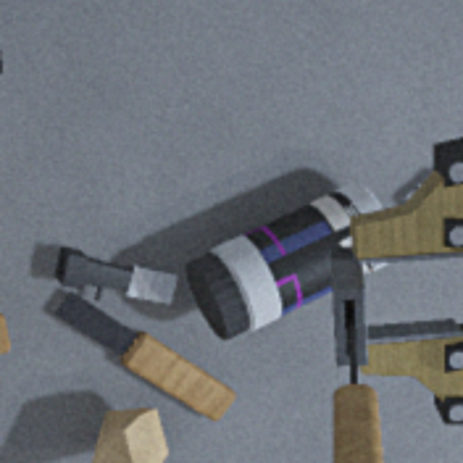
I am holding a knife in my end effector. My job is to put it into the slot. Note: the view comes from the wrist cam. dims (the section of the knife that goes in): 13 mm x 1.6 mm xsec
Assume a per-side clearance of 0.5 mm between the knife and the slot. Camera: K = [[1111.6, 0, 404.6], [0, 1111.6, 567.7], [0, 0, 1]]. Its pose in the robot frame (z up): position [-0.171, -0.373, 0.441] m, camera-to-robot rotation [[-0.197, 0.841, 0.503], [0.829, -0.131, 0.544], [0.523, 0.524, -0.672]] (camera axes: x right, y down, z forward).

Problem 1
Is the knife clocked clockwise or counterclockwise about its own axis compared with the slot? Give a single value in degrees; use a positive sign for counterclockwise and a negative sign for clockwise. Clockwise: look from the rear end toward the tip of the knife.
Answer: 0
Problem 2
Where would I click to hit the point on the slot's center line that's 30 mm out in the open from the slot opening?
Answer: (353, 375)
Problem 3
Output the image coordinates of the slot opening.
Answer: (350, 328)
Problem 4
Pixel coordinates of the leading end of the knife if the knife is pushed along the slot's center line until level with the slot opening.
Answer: (351, 334)
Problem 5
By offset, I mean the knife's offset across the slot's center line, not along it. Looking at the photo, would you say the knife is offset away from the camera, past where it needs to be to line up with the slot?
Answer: Yes
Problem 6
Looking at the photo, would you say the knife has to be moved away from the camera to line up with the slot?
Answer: No
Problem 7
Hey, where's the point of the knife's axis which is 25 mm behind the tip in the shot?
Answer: (354, 396)
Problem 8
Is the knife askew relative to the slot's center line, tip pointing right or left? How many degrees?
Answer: 0 degrees
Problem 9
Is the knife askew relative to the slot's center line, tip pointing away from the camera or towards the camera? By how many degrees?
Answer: 1 degree towards
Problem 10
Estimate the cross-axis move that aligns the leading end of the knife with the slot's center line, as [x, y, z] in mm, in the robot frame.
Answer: [-1.6, -0.5, -0.3]
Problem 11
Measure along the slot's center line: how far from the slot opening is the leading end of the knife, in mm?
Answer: 11 mm
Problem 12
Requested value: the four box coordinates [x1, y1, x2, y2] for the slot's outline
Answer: [343, 299, 357, 356]
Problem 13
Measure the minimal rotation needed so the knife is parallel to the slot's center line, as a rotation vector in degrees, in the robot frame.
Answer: [0, -1, 0]
